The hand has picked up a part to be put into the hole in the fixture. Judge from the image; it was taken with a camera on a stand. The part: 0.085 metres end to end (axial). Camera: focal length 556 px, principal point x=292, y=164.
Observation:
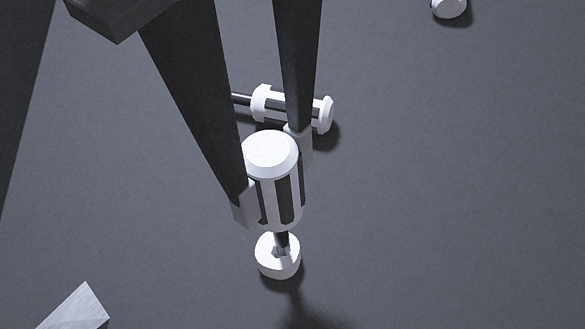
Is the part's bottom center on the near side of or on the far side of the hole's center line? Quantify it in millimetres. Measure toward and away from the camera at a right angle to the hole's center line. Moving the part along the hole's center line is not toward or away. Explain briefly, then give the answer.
Bottom at x=283, y=250, hole at x=278, y=251
Gap along the axis ≈ 2.0 mm
Pushed straight in, it lands at x=283, y=252
Its miss has a component of 2.1 px to the near side
Scale that way ≈ 1.79 px/mm
Offset = 2.1 / 1.79 = 1.2 mm
So: Near side, 1.2 mm

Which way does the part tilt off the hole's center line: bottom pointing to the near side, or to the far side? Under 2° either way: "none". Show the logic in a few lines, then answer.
If it were straight, the part would be seen about 27° from end-on
It's seen about 27° from end-on
Its back end leans 27 - 27 = 0°
So: none

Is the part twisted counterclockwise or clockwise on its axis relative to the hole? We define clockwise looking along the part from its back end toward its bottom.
Clockwise

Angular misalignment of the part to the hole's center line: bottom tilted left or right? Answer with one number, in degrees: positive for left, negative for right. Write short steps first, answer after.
Bottom at x=283, y=250
50 mm back along its center line: x=275, y=197
If it were straight, that would be at x=275, y=197
The difference has a component of 0.0 px right
At about 2.34 px/mm, that's 0.0 / 2.34 = 0.0 mm
Its back end leans asin(0.0 / 50) = 0° that way
So: 0
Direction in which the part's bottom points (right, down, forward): [0.06, 0.58, 0.81]
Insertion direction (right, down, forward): [0.06, 0.58, 0.81]
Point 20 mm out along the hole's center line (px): x=275, y=232
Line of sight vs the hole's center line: 27°
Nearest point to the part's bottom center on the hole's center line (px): x=278, y=249
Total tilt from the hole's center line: 0°
